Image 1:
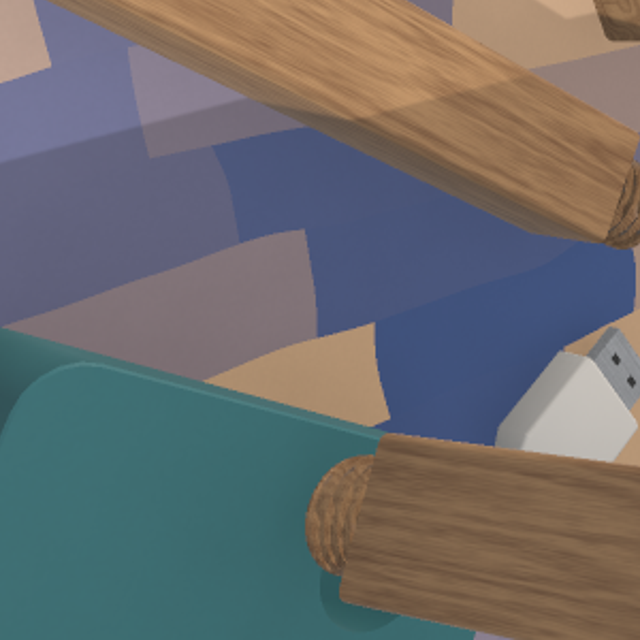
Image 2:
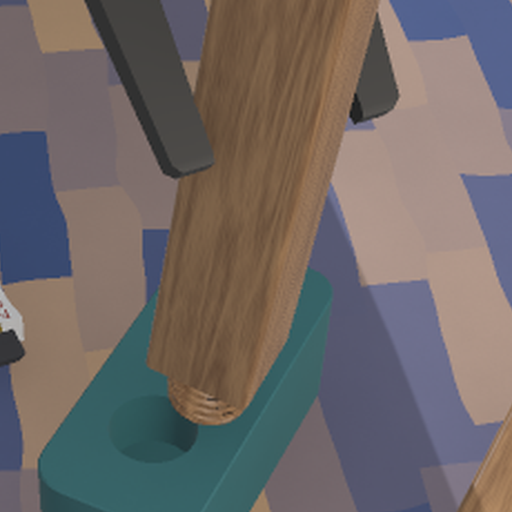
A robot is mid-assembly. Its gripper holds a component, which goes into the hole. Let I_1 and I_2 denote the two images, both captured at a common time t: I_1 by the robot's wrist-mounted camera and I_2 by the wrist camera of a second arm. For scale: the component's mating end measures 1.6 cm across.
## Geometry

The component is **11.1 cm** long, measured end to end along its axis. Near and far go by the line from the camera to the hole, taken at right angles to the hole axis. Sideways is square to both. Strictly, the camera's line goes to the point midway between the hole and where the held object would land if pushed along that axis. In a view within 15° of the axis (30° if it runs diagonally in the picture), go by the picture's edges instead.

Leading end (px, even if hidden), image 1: [352, 515]
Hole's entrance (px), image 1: [375, 569]
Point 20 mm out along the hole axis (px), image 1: [465, 609]
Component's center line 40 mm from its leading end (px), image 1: [576, 554]
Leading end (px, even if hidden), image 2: [207, 393]
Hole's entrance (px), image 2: [153, 428]
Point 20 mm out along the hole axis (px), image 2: [154, 354]
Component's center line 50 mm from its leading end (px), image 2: [249, 208]
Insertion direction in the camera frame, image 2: [0.01, 0.61, 0.79]
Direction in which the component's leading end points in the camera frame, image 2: [-0.08, 0.52, 0.85]
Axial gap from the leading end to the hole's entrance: 4 mm
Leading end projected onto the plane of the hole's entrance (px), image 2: [206, 407]
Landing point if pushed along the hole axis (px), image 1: [336, 508]
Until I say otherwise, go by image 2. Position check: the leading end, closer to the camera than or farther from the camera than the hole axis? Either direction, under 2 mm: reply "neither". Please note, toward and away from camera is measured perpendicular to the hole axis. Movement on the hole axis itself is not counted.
Farther
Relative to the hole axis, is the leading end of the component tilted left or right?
Left
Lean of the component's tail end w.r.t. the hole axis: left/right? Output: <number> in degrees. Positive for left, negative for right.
-5
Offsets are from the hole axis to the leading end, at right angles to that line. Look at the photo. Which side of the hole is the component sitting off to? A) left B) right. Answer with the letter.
B
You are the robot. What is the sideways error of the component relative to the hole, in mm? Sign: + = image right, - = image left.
+10 mm
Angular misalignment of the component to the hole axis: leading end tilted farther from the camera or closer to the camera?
Farther
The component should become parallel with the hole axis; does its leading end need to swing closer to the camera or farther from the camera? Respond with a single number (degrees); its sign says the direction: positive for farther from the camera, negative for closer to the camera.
-6
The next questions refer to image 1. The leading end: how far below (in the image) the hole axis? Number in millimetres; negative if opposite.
-5
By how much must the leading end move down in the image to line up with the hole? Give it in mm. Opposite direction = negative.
5
